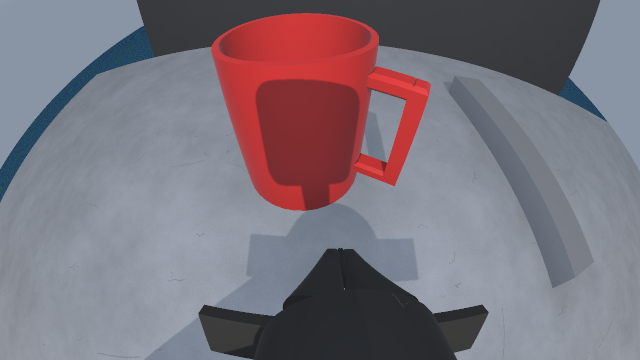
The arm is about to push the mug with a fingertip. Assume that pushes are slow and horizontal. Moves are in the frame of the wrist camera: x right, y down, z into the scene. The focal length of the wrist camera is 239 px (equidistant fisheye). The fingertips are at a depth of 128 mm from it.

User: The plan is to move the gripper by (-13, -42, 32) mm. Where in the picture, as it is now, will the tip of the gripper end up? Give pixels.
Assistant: (317, 177)

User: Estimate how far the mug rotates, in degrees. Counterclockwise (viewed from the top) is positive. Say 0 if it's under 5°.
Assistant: 0
